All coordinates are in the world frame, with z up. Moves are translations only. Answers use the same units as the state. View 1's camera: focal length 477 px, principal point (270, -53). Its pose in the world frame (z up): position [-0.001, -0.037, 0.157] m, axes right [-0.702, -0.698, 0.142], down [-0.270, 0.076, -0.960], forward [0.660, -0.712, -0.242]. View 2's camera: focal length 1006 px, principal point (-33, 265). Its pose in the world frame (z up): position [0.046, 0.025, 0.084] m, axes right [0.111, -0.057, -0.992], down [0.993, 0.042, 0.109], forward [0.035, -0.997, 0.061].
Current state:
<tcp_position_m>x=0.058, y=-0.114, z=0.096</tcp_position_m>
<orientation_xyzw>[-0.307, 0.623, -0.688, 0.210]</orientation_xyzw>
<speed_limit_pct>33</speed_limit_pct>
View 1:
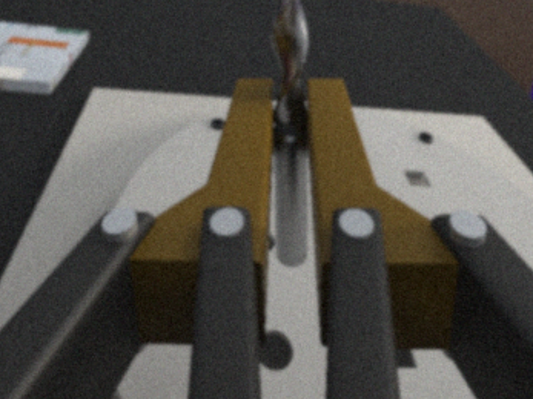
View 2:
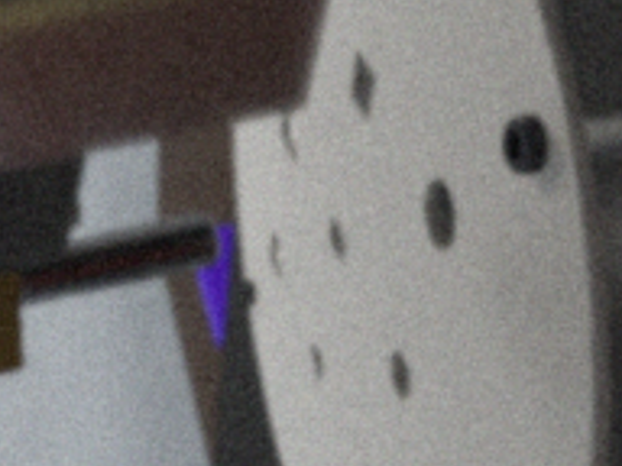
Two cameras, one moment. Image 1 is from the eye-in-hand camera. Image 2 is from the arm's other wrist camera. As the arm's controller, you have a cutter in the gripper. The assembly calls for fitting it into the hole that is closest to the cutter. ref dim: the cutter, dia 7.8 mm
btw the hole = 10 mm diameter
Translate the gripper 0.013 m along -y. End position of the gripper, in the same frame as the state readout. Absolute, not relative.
x=0.058, y=-0.127, z=0.096
